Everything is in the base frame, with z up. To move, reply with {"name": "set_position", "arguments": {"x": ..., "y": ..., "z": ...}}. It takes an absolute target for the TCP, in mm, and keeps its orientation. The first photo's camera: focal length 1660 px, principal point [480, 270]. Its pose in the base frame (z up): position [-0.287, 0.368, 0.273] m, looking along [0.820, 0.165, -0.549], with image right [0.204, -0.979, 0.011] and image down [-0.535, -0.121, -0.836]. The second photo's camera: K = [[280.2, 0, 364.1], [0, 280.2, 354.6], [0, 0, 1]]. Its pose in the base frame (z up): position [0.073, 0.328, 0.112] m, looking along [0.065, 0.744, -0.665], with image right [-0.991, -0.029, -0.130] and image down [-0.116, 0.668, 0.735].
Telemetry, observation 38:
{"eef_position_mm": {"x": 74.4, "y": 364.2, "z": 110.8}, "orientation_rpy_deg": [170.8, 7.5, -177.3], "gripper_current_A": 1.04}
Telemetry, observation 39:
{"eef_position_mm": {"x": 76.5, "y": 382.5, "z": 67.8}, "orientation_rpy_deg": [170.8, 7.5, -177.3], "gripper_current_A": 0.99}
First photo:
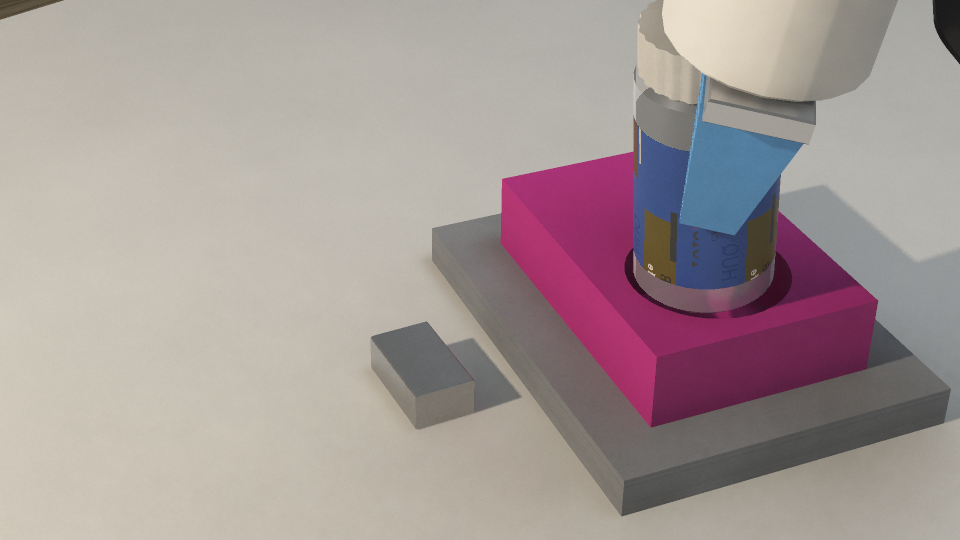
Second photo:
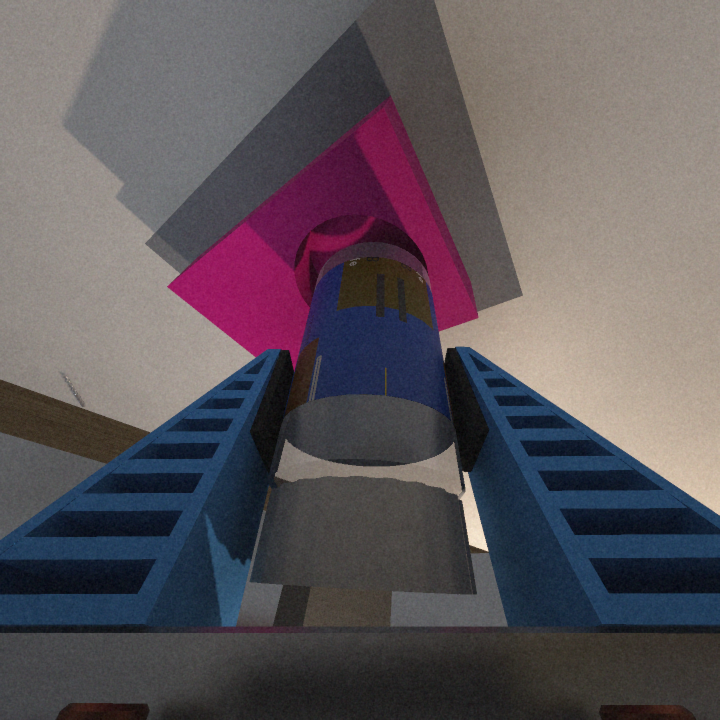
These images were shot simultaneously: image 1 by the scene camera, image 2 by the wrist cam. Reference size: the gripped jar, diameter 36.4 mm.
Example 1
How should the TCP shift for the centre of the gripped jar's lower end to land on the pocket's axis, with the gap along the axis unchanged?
{"name": "set_position", "arguments": {"x": 81.1, "y": 381.5, "z": 67.8}}
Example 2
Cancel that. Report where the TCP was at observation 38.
{"x": 74.4, "y": 364.2, "z": 110.8}
